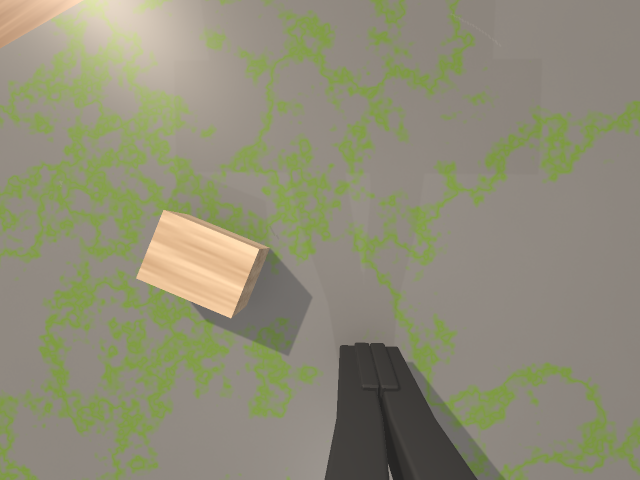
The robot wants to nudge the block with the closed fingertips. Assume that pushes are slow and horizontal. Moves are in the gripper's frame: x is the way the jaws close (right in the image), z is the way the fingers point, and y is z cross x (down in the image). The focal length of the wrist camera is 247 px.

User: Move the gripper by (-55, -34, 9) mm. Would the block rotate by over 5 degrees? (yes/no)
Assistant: no
